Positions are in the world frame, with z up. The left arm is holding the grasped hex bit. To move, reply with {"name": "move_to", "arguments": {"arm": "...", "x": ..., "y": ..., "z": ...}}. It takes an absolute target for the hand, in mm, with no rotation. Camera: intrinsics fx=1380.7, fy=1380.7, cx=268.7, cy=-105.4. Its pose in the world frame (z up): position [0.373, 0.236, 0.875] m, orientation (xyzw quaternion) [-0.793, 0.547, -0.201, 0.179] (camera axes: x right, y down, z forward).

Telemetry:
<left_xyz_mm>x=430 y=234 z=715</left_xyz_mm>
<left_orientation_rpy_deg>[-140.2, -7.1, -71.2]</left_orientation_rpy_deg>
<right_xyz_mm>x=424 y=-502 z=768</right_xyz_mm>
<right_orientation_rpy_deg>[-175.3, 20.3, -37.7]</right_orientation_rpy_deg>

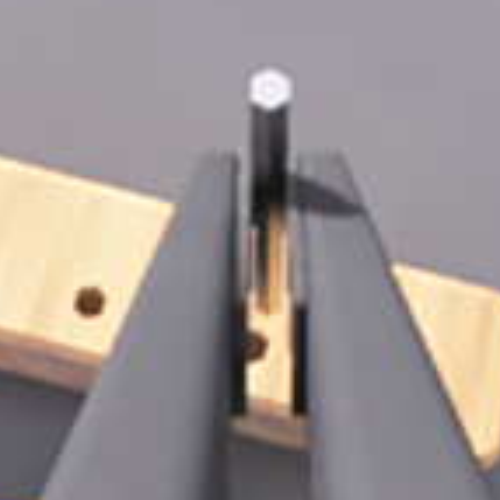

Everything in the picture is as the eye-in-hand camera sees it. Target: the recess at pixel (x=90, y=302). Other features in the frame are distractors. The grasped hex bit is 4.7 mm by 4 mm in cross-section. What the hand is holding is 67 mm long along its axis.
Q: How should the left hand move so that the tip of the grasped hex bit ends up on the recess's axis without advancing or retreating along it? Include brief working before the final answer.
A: Now at x=430 y=234 z=715
Move by x=-4 y=25 z=0
x: 430 - 4 = 426
y: 234 + 25 = 259
z: 715 + 0 = 715
=> {"name": "move_to", "arguments": {"arm": "left", "x": 426, "y": 259, "z": 715}}
